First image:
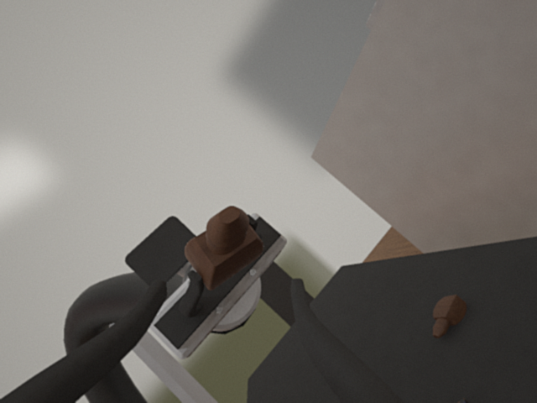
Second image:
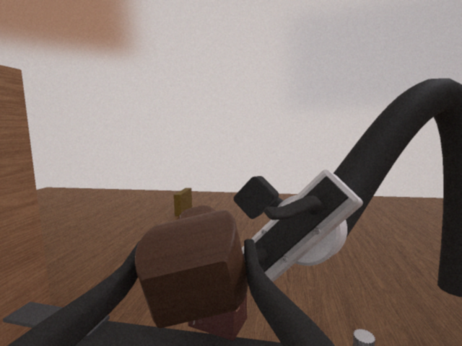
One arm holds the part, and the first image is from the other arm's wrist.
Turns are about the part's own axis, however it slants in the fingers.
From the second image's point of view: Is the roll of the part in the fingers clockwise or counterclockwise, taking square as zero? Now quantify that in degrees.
counterclockwise, 12°
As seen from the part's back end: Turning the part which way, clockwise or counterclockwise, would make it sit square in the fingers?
clockwise
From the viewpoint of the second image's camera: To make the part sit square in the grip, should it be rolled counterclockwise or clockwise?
clockwise
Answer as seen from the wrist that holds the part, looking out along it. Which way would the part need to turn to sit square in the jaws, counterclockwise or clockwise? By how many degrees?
clockwise, 12°
